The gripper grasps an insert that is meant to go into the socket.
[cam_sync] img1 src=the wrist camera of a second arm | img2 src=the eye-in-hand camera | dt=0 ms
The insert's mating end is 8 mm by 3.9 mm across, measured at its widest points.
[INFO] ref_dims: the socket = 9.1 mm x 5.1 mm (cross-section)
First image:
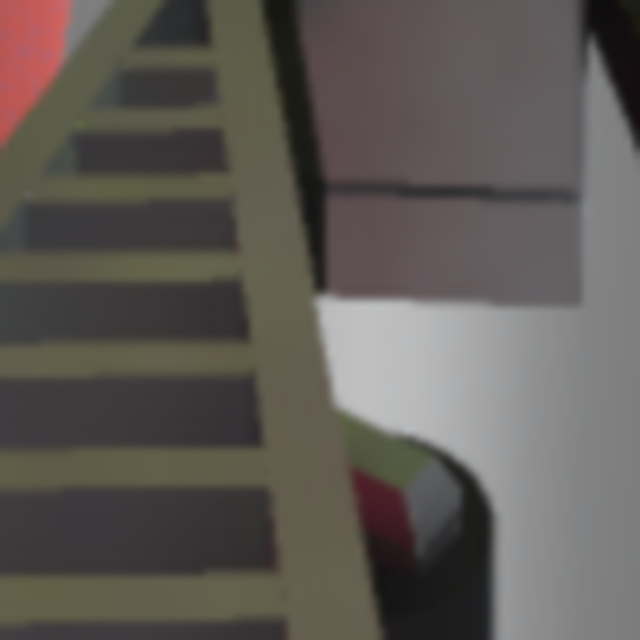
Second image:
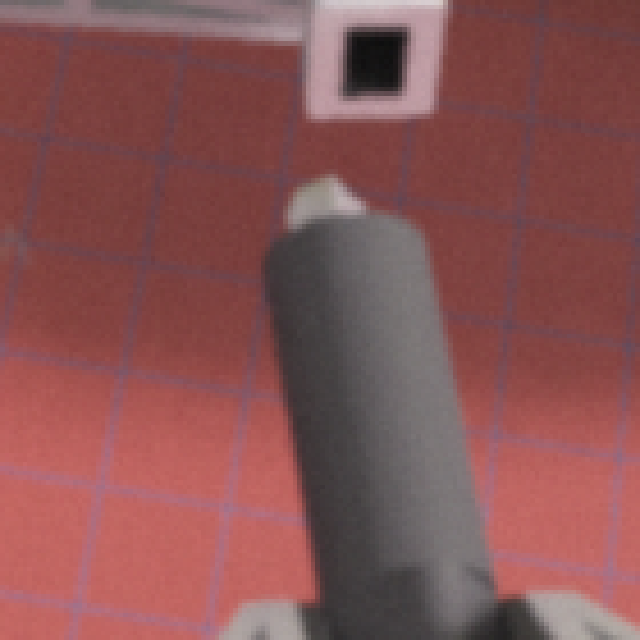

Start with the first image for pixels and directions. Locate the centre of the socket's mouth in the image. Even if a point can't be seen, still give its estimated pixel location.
(440, 239)
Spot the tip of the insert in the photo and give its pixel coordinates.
(370, 448)
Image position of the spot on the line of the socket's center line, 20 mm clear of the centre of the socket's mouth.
(439, 551)
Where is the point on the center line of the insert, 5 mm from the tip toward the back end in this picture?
(372, 518)
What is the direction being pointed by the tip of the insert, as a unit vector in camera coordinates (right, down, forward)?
[-0.05, -0.85, -0.53]
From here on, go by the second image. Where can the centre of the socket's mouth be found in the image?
(374, 63)
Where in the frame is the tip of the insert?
(331, 201)
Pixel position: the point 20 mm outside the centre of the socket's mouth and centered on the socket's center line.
(394, 290)
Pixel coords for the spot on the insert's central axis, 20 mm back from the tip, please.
(377, 437)
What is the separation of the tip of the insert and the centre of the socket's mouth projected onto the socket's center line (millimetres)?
10.1 mm
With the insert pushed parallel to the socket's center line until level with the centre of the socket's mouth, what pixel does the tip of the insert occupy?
(323, 90)
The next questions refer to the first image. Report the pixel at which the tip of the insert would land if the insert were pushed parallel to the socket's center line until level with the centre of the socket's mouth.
(368, 285)
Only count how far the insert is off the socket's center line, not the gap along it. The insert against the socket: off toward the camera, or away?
toward the camera
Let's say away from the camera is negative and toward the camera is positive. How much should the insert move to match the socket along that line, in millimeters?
-3.5 mm
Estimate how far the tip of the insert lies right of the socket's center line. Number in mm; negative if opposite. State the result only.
-3.5
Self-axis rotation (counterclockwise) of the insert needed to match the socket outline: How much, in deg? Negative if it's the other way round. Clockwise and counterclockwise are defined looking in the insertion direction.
-30
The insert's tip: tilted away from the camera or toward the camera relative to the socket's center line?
toward
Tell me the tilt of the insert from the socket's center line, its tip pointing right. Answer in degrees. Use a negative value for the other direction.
-1
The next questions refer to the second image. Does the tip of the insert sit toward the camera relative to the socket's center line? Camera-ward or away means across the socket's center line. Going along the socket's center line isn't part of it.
no
